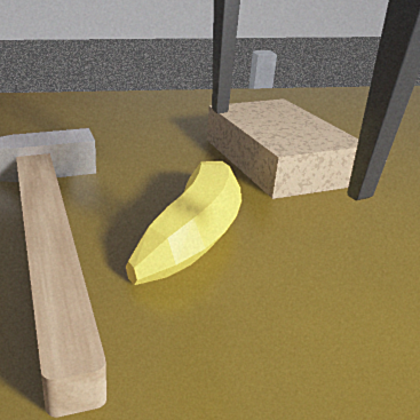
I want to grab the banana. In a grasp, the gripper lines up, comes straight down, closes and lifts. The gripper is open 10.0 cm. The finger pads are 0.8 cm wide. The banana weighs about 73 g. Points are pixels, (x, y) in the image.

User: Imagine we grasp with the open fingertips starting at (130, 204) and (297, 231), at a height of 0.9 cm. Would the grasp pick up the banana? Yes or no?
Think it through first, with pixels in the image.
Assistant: Way in: clear.
The fingers overlap it by 2.2 cm from their tips.
Width at the pads: 3.5 cm
Once gripped, the pads press on it about 5° from head-on.
Weight: about 73 g
Center of mass: (198, 209), 0.2 cm horizontally from the middle of where it's gripped
The pads can hold that.
Answer: Yes
